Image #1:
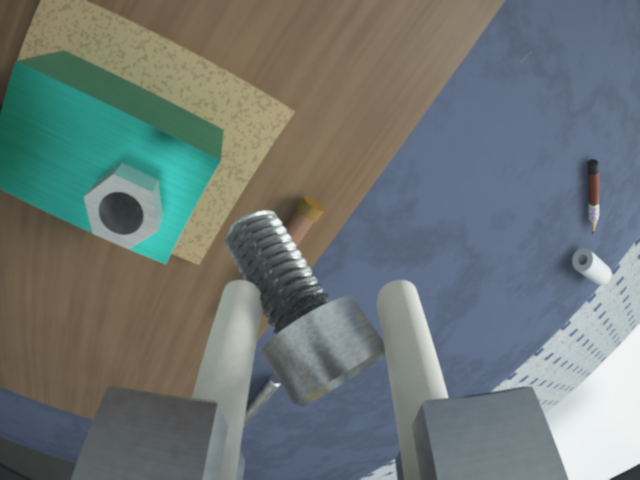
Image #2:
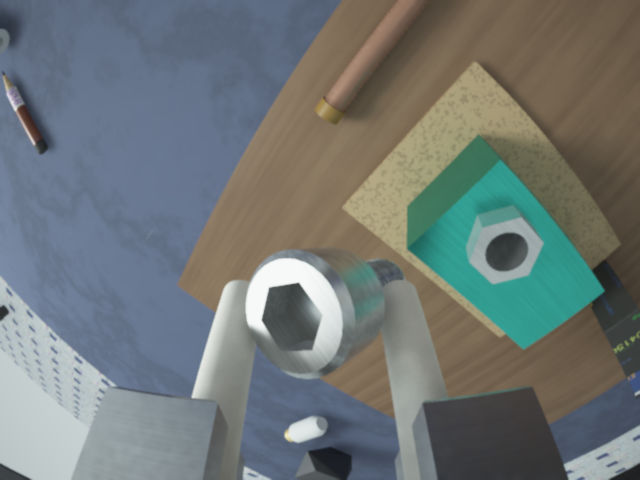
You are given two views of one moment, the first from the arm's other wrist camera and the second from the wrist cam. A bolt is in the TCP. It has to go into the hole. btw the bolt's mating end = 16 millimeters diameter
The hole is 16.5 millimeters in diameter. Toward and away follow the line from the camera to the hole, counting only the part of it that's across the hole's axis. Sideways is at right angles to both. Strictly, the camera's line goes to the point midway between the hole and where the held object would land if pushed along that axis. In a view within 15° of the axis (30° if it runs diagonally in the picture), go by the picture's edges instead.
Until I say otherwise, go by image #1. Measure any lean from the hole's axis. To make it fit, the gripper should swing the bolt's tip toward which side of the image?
Right

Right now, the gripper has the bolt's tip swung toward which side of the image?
Left

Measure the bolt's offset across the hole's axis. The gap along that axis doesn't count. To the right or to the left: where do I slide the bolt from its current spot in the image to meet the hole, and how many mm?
To the left, 39 mm

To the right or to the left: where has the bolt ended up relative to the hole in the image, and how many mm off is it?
To the right, 39 mm

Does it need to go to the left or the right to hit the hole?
left

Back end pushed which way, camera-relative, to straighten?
Toward the camera.

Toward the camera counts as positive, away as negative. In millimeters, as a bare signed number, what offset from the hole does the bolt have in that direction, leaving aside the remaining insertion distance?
20

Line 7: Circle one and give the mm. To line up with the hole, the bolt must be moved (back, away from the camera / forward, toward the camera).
Back, away from the camera, 20 mm
